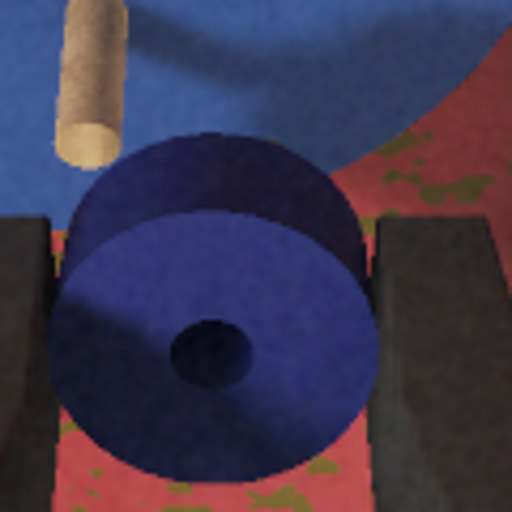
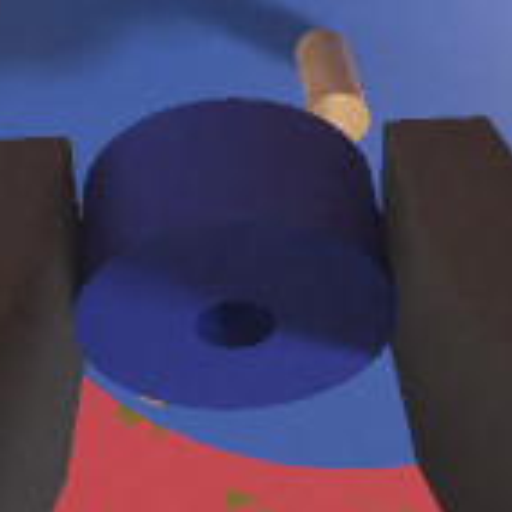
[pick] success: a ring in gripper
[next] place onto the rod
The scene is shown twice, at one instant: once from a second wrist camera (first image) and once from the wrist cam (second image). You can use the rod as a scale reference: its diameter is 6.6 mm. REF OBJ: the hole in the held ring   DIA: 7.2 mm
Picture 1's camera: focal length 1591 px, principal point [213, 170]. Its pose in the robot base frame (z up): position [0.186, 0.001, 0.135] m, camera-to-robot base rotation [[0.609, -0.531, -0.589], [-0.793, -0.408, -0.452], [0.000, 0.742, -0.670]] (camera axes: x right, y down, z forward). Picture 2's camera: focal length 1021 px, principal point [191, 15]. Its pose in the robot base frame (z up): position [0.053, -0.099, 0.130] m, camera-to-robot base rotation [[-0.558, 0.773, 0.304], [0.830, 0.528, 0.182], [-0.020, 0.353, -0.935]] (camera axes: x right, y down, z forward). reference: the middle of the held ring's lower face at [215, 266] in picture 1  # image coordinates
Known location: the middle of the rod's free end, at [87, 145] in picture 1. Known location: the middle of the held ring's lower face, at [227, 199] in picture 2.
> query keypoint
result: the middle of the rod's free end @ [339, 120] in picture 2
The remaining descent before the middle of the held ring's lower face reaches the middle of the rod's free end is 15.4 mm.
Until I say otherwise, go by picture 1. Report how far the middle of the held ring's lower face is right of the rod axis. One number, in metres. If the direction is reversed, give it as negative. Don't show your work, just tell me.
0.0126

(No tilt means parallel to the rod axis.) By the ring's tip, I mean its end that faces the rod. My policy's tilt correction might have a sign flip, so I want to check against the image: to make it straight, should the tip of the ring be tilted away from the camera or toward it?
The tip should be tilted toward the camera.

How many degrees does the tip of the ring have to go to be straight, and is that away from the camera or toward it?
19°, toward the camera
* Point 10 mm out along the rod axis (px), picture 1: [82, 222]
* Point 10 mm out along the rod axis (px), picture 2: [350, 164]
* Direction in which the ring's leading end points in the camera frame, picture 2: [-0.02, -0.64, 0.77]
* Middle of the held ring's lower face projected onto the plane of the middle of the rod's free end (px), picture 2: [225, 127]
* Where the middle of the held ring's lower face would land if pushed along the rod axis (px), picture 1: [215, 144]
